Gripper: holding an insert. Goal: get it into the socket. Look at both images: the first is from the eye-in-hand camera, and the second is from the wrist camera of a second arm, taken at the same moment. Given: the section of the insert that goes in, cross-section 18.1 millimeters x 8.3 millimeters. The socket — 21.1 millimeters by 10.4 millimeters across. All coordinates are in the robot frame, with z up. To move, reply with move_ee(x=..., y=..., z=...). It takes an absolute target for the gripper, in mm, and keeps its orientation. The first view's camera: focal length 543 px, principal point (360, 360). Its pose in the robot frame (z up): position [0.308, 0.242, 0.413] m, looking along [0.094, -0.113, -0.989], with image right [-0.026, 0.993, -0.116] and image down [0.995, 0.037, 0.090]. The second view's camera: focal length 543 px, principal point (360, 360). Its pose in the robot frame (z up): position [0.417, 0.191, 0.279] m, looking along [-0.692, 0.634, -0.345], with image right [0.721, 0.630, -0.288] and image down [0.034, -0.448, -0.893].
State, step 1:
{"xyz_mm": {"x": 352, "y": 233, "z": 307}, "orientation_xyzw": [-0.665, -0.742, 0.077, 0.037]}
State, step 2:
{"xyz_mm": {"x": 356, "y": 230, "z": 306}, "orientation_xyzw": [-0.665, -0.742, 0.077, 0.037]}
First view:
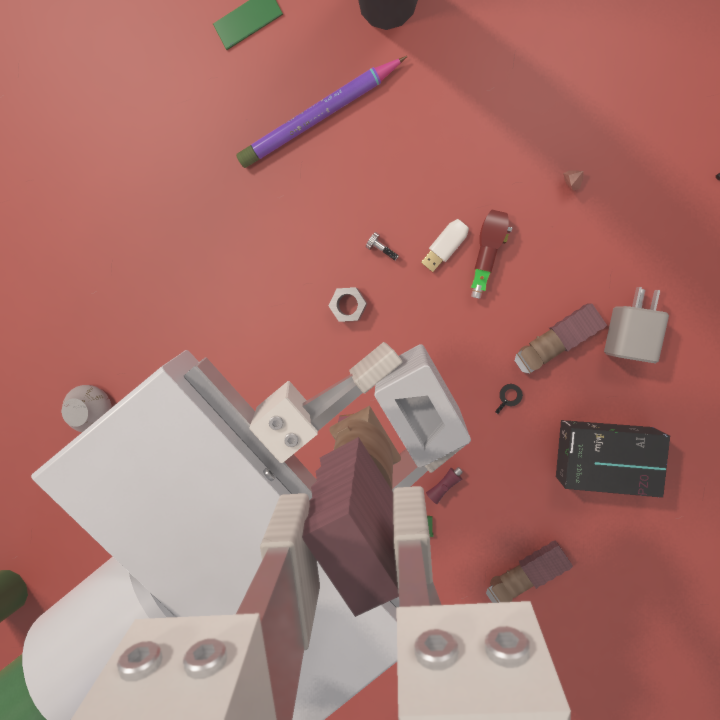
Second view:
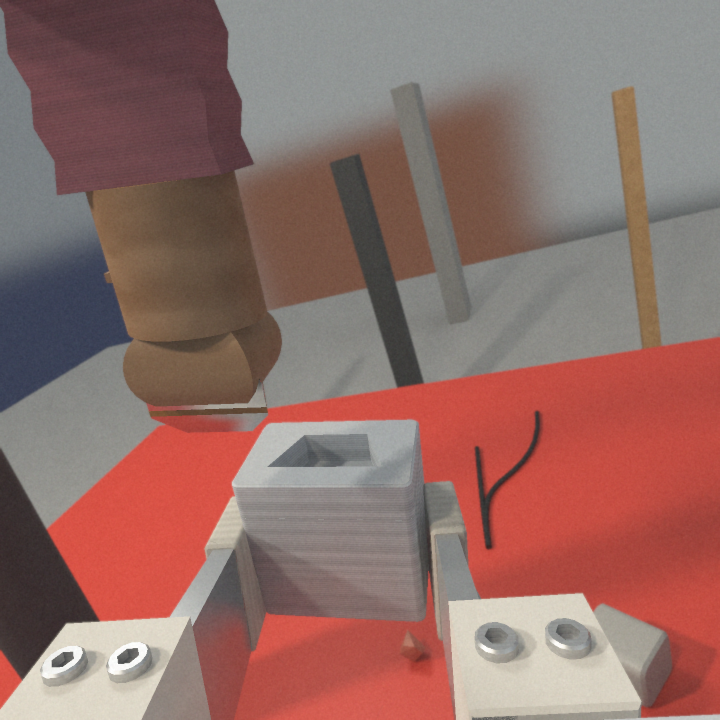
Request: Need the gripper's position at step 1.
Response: {"x": 352, "y": 233, "z": 307}
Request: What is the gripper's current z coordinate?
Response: 306
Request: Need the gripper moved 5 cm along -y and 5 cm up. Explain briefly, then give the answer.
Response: Now at {"x": 356, "y": 230, "z": 306}
Move by {"x": 0, "y": -50, "z": 50}
x: 356 + 0 = 356
y: 230 - 50 = 180
z: 306 + 50 = 356
So: move_ee(x=356, y=180, z=356)
